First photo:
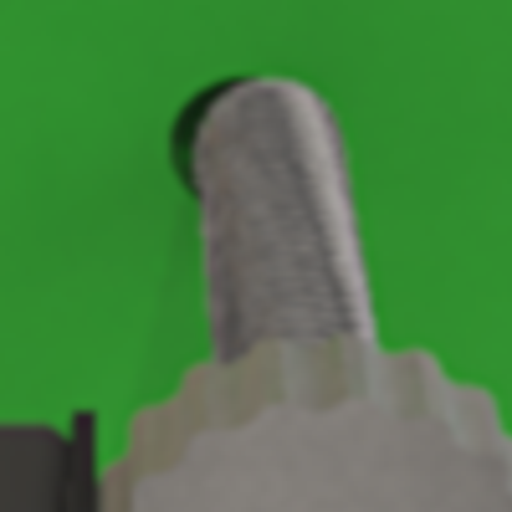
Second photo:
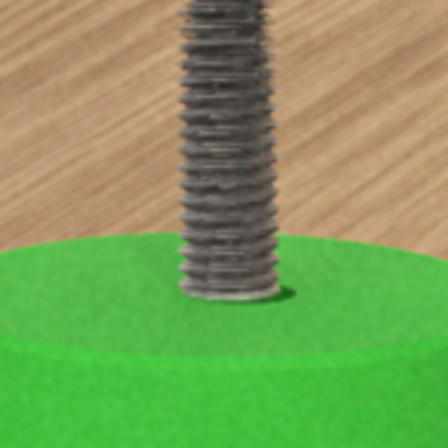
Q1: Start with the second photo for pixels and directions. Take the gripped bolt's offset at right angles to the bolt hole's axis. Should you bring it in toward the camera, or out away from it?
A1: Out away from it

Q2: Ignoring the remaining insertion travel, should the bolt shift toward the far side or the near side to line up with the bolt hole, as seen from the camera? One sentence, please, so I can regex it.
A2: It should shift toward the far side.

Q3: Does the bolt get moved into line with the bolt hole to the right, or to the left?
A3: right

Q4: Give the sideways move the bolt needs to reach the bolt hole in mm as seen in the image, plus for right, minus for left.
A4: +1.1 mm
